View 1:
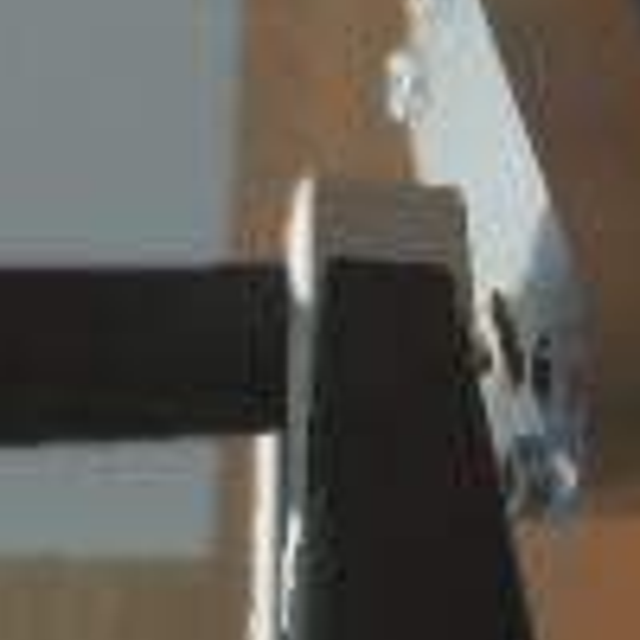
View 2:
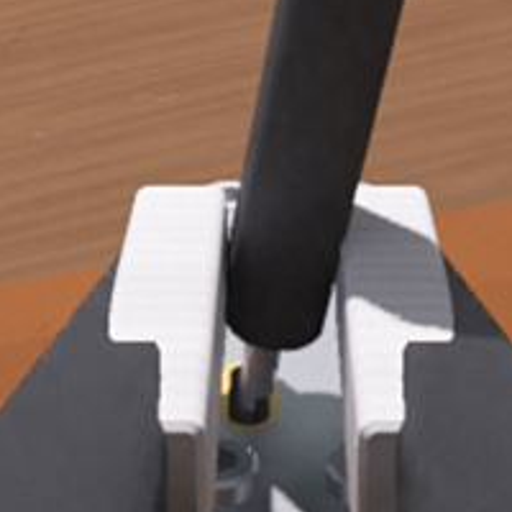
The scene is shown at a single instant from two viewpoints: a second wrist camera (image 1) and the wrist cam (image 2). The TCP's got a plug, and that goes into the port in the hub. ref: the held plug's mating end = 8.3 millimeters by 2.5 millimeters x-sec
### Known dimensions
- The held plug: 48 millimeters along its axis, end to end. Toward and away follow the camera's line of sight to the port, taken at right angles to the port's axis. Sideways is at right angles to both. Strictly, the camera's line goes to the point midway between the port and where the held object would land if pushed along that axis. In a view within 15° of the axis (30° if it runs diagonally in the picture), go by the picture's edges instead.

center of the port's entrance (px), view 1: (506, 336)
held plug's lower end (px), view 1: (469, 331)
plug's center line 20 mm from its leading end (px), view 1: (210, 349)
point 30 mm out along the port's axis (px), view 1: (82, 341)
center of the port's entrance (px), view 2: (249, 394)
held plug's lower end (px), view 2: (258, 362)
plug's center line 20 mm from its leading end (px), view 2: (303, 158)
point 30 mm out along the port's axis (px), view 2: (246, 31)
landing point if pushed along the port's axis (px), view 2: (258, 394)
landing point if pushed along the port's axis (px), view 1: (508, 330)

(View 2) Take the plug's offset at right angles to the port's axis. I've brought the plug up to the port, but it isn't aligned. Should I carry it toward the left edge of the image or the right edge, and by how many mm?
The left edge, 1 mm

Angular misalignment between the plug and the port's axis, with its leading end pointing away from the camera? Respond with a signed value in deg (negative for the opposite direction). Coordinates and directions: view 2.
13

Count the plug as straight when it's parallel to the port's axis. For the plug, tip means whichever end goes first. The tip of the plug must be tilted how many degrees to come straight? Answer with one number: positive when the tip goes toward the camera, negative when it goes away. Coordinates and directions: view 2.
+13°

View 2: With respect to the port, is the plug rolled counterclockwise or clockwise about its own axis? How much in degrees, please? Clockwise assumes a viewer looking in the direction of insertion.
0 deg

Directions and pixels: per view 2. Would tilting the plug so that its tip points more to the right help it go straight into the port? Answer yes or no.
yes

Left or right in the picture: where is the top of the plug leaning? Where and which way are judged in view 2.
Right

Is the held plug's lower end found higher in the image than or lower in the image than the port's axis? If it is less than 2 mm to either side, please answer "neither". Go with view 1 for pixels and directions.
neither
